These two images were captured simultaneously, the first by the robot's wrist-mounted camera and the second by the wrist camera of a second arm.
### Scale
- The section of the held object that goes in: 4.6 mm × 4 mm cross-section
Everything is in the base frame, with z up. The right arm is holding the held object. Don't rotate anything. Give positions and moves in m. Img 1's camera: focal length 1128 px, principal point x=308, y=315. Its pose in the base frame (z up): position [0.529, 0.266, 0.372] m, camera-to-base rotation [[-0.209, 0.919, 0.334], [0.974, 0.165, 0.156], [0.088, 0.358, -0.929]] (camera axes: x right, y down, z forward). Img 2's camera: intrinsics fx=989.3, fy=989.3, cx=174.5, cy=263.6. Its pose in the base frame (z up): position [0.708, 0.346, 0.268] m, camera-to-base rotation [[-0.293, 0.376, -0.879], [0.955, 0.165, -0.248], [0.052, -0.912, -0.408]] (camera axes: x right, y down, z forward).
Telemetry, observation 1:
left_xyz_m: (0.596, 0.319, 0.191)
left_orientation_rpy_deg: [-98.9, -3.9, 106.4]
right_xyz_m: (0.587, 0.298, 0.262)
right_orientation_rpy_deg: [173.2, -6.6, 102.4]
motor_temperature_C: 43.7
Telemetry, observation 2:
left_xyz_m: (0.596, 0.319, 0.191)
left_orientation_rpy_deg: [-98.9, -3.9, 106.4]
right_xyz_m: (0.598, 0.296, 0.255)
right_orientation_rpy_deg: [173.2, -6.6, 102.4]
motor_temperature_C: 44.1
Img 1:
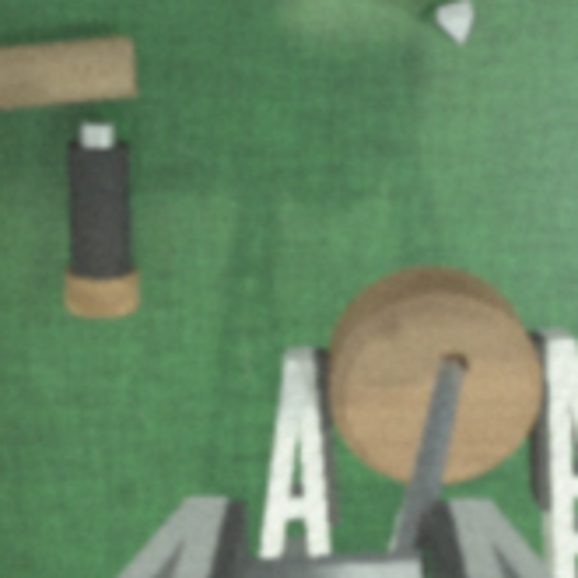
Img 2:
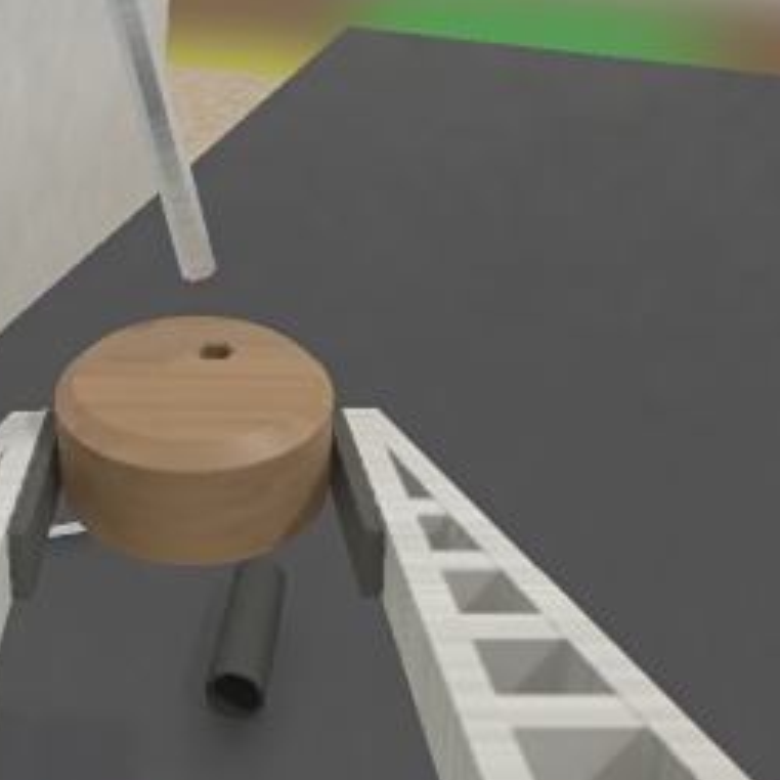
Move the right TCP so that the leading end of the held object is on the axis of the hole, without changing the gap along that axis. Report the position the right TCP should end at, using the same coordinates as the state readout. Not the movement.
(0.601, 0.299, 0.255)
